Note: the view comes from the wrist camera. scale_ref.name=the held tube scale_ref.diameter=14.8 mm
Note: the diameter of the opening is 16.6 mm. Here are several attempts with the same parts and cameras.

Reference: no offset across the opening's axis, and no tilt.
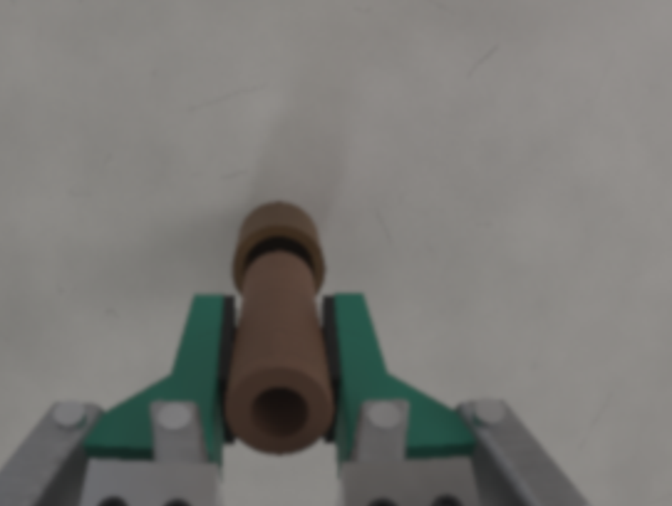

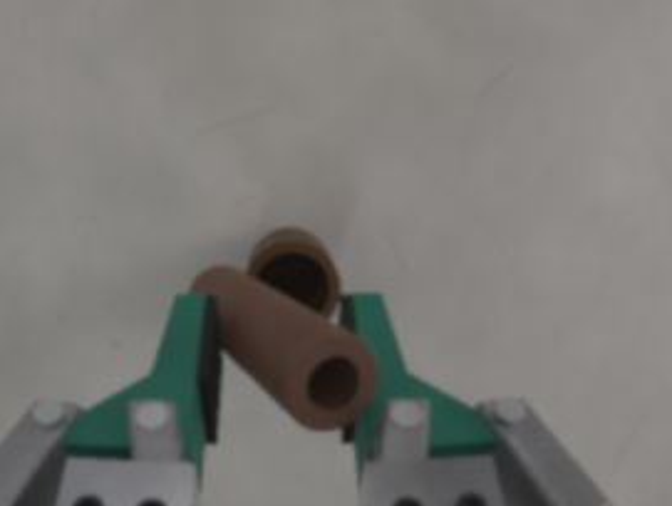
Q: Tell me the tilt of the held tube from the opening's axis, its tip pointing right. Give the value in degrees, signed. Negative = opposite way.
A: -21
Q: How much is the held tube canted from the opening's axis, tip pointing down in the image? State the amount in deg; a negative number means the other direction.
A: -1
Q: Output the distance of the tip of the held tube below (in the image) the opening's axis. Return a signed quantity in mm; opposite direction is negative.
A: +1.1
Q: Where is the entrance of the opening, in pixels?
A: (292, 289)
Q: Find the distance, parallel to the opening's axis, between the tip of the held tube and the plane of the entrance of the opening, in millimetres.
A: Hard to tell when looking along the axis: probably 0 to 15 mm. A look from the side would settle it.

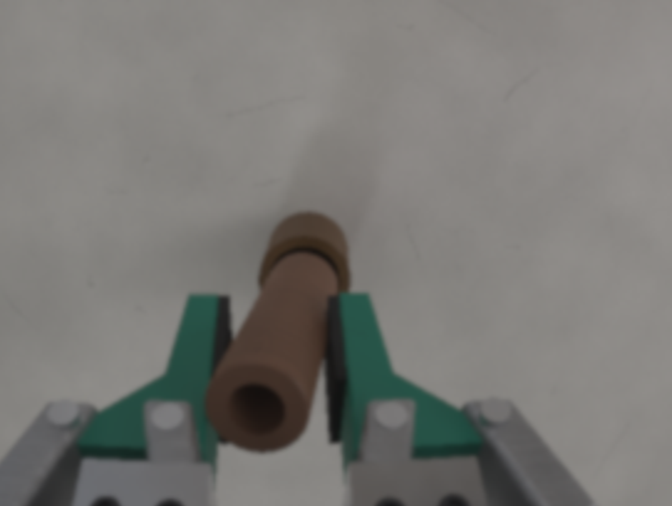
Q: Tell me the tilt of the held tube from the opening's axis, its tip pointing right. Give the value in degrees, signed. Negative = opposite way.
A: +4
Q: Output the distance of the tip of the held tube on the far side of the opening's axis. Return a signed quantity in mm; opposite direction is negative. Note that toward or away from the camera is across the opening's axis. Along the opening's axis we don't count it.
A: -2.6
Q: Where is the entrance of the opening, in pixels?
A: (304, 281)
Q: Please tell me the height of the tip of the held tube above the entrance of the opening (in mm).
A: 12.0

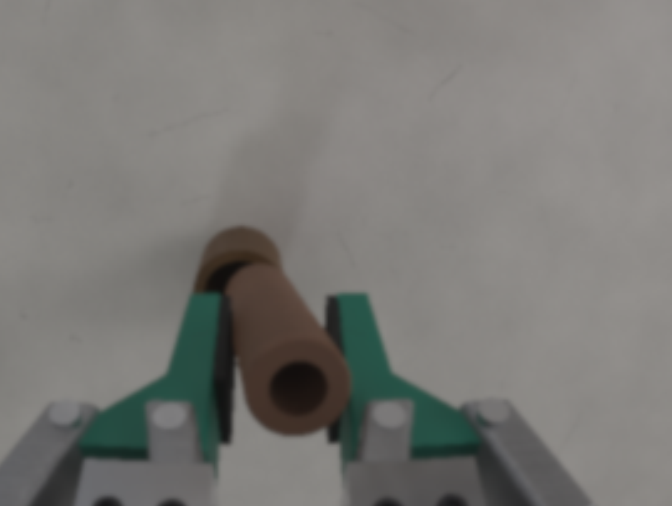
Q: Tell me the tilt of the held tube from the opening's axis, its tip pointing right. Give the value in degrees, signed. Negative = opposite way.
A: -5
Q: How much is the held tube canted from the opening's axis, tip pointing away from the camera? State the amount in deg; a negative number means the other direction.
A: +4
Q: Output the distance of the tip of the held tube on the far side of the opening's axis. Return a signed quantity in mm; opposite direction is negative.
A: -2.1
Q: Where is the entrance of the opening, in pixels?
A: (239, 296)
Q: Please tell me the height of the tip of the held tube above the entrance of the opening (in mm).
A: 8.2

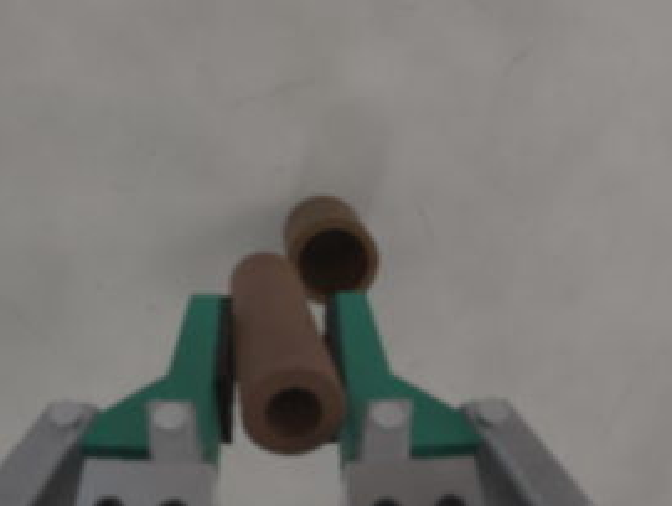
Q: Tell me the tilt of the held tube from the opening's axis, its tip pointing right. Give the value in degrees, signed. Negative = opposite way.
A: -3
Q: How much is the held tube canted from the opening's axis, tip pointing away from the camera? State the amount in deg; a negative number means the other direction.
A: -1
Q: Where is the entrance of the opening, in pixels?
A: (333, 263)
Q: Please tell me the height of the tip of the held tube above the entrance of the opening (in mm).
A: 12.4

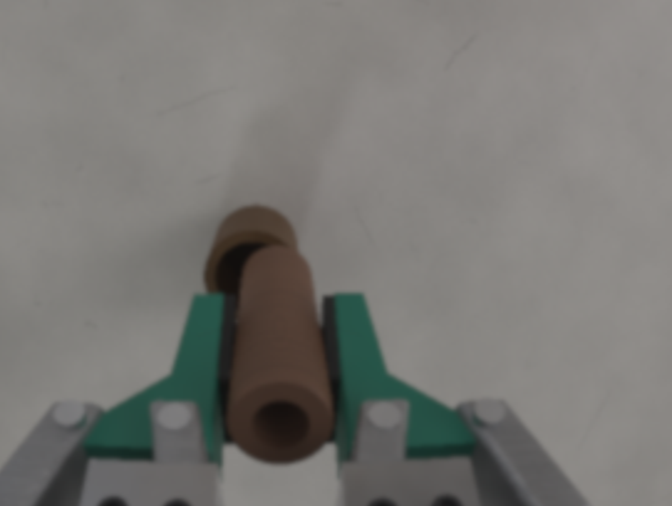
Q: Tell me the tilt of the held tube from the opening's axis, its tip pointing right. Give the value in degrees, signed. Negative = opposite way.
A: -1
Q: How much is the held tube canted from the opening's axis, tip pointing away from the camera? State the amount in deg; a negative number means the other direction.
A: -4
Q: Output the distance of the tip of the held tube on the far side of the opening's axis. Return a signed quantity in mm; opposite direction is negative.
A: -1.8
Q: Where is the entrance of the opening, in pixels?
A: (252, 277)
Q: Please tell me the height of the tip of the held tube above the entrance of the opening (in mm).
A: 4.9

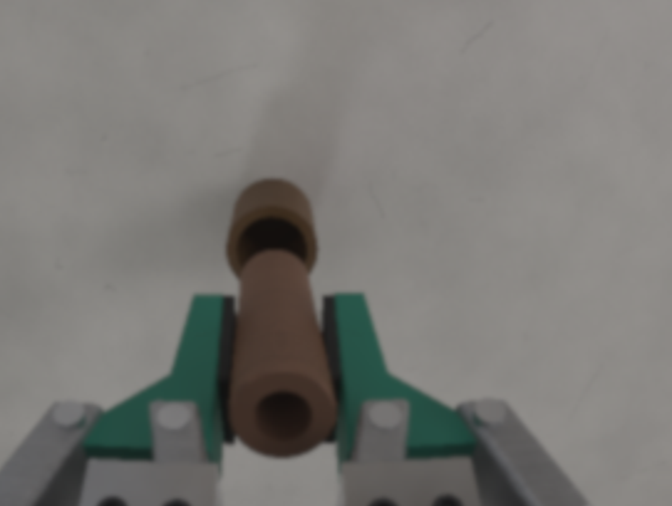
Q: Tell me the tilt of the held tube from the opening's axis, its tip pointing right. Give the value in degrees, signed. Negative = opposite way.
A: -1
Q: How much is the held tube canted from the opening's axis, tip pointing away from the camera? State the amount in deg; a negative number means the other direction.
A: +3
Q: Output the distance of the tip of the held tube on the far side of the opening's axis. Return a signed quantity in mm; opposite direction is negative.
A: +2.1
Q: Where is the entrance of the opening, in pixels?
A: (271, 250)
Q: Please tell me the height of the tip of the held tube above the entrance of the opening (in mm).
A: 14.6
